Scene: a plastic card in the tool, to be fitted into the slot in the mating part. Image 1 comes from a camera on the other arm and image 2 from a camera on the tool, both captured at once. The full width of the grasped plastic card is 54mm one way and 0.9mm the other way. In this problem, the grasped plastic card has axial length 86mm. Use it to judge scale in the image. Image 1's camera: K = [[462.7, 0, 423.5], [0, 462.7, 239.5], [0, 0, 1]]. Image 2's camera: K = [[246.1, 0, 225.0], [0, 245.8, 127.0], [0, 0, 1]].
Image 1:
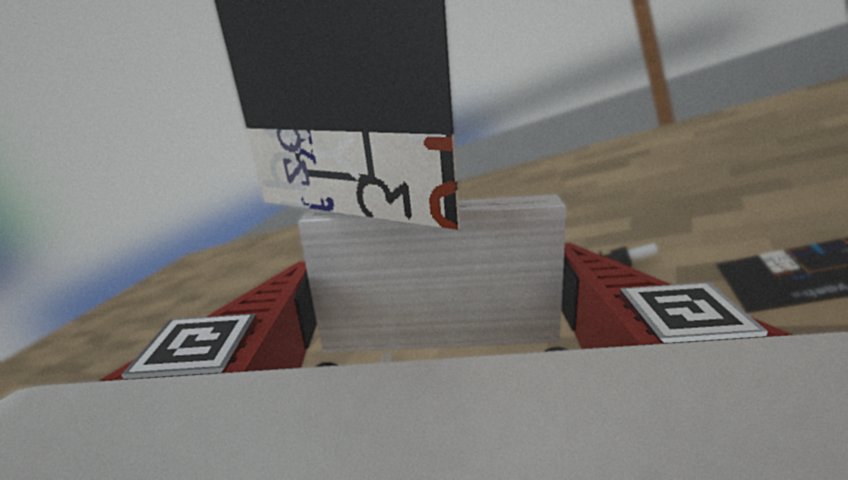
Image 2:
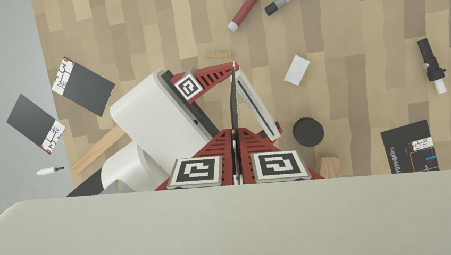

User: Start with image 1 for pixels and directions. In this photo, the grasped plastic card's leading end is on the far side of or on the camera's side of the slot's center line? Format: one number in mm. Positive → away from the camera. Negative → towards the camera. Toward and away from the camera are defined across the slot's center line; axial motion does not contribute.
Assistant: -5.4
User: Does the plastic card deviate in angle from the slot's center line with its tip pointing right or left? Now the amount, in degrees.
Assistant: 1° right
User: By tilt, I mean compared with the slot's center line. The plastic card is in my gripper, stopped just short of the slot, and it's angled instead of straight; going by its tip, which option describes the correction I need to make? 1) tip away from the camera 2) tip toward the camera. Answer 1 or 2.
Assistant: 2
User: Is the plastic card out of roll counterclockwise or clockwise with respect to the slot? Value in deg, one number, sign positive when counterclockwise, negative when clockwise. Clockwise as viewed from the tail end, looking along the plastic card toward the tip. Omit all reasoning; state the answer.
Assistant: -29
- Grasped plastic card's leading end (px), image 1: (350, 214)
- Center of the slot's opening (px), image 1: (430, 206)
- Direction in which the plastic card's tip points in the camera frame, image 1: [0.09, 0.90, 0.42]
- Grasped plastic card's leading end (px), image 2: (236, 98)
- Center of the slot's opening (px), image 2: (256, 109)
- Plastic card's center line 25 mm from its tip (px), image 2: (236, 110)
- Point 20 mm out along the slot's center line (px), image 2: (260, 120)
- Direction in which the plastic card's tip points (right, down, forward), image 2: [0.04, -0.43, 0.90]
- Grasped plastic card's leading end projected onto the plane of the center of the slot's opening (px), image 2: (236, 97)
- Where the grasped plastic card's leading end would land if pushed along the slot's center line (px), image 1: (351, 222)
